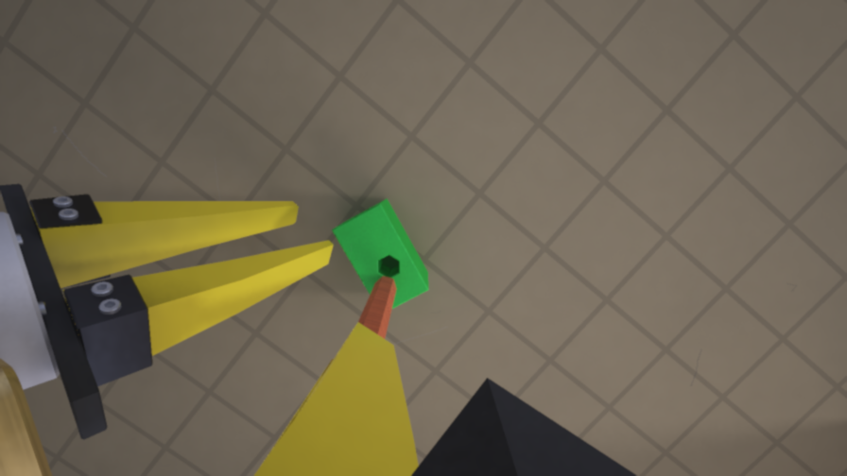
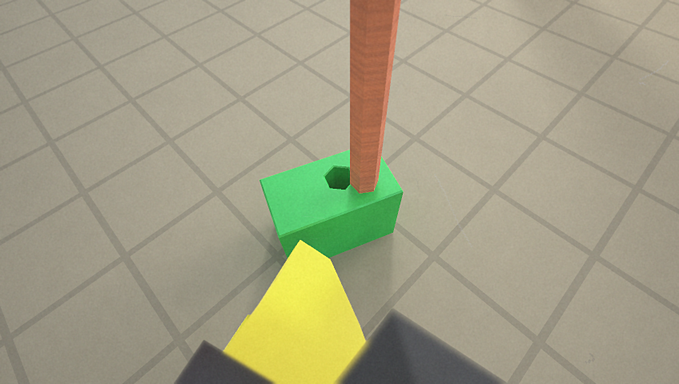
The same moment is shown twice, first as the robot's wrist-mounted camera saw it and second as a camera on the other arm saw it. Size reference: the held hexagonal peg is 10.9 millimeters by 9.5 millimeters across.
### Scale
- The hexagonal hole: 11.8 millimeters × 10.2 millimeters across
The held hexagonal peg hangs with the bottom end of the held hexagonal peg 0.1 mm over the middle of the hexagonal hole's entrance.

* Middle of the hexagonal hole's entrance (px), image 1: (388, 266)
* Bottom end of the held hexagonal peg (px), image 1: (385, 286)
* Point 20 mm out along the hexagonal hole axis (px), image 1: (384, 277)
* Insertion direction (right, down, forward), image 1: [0.00, -0.17, 0.99]
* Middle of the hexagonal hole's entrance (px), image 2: (339, 177)
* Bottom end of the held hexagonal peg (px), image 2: (364, 182)
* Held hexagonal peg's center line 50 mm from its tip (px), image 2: (371, 70)
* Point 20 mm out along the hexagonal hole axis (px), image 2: (337, 142)
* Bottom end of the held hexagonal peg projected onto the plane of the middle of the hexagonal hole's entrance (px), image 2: (364, 182)
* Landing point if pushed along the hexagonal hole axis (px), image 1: (385, 286)

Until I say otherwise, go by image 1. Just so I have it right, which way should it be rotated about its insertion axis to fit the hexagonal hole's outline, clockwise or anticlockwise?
Clockwise

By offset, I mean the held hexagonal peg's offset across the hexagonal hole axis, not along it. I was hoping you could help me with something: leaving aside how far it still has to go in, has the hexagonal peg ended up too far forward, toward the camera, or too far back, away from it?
back

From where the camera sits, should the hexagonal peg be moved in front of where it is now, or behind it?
in front
